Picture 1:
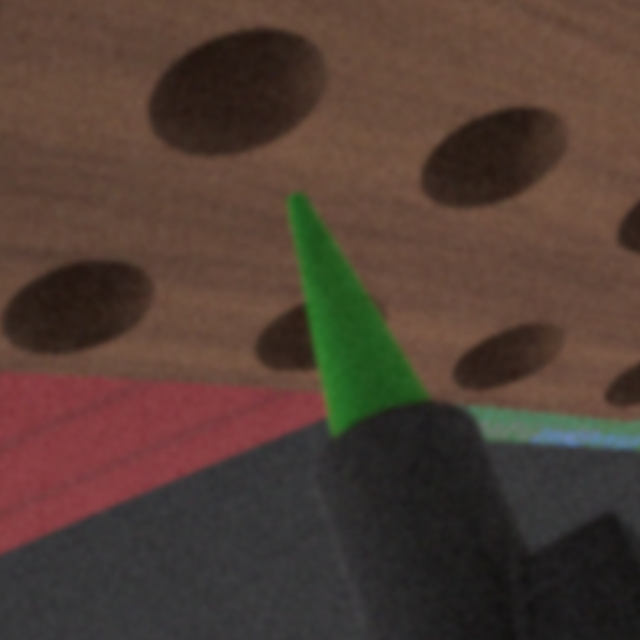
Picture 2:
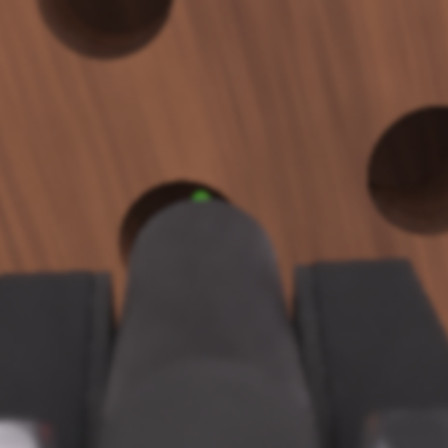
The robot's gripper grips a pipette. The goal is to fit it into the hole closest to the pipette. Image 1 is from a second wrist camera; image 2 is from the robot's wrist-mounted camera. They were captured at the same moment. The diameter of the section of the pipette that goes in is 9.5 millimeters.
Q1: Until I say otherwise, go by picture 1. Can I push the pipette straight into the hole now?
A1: No. Shift the pipette 0.8 cm nearer to the camera. Then push it straight in.
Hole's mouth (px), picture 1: (239, 95)
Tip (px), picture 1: (296, 198)
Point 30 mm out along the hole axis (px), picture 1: (343, 368)
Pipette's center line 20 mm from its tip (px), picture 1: (366, 378)
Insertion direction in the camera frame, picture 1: [-0.31, -0.91, 0.28]
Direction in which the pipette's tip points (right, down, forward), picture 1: [-0.31, -0.91, 0.28]
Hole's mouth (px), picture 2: (182, 243)
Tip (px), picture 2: (201, 200)
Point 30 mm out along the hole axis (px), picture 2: (180, 326)
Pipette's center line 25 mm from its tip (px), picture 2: (202, 264)
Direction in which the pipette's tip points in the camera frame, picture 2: [0.04, -0.39, 0.92]
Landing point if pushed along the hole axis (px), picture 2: (200, 184)
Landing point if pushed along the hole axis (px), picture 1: (273, 139)
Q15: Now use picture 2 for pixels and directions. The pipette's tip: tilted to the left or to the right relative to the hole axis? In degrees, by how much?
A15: 0°
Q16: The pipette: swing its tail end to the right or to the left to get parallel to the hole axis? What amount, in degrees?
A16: 0°
